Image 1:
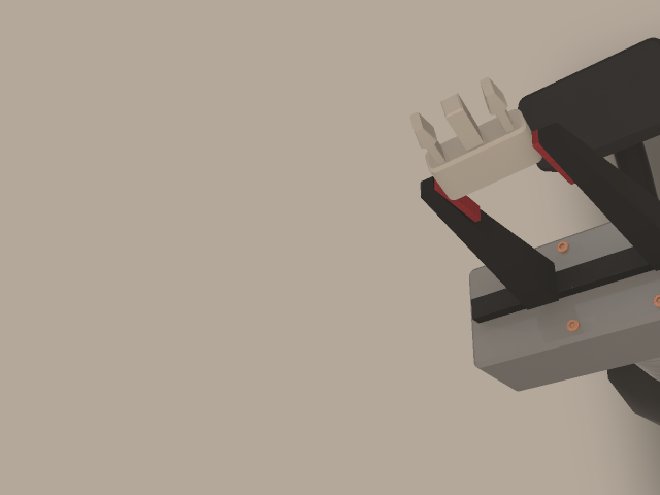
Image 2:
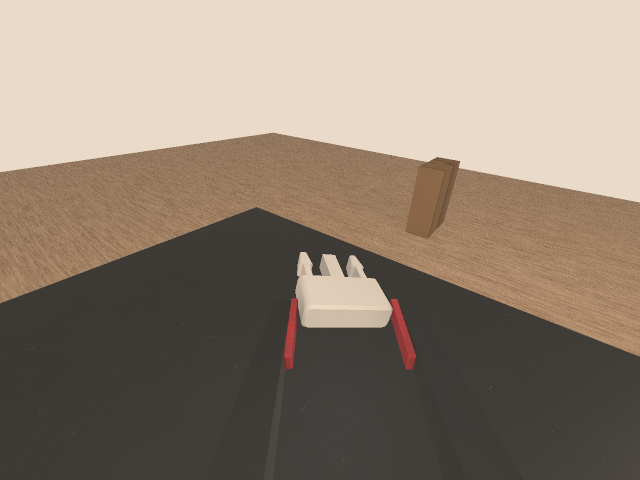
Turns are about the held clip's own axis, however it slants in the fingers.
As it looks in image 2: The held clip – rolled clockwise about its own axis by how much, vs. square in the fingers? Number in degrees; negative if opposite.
12

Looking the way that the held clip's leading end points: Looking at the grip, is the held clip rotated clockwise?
yes

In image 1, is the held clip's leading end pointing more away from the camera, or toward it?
toward
